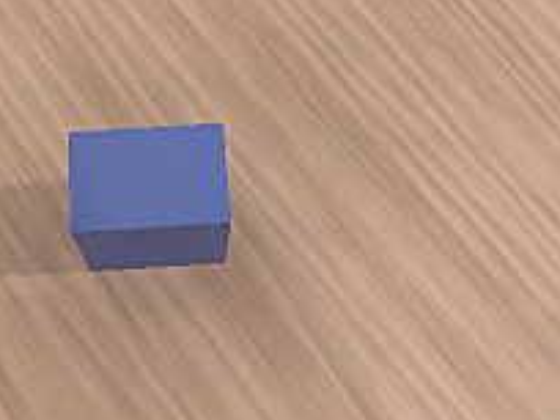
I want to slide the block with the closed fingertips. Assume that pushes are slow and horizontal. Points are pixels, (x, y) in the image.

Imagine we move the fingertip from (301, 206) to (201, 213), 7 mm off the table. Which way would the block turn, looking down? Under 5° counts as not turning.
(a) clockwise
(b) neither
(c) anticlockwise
b
